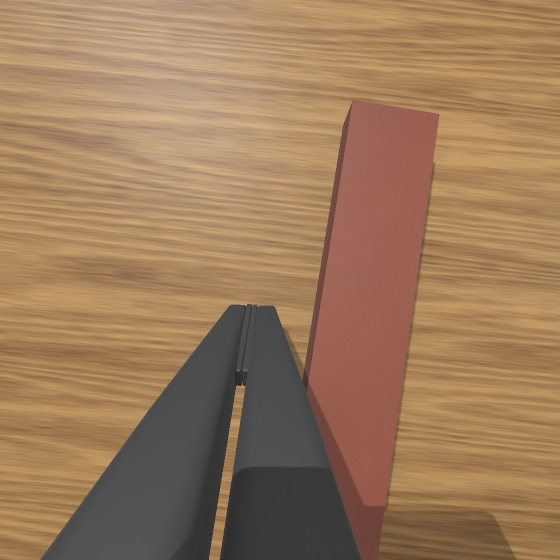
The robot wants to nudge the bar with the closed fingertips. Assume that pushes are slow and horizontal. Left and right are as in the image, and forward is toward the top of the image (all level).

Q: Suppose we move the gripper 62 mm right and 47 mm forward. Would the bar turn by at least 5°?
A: Yes.

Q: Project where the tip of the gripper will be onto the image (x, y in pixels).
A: (416, 186)

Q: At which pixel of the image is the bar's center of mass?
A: (357, 323)

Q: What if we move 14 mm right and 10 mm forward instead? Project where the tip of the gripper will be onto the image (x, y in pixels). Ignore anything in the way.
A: (291, 282)

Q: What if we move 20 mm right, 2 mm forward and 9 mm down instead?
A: (304, 304)
